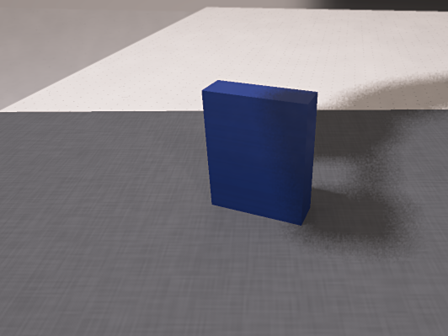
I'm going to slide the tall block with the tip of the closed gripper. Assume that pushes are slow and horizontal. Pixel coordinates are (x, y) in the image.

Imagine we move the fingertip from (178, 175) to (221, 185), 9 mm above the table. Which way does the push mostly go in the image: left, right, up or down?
right

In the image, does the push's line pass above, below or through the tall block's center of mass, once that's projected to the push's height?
Through it

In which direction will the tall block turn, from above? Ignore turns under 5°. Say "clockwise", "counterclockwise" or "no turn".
no turn
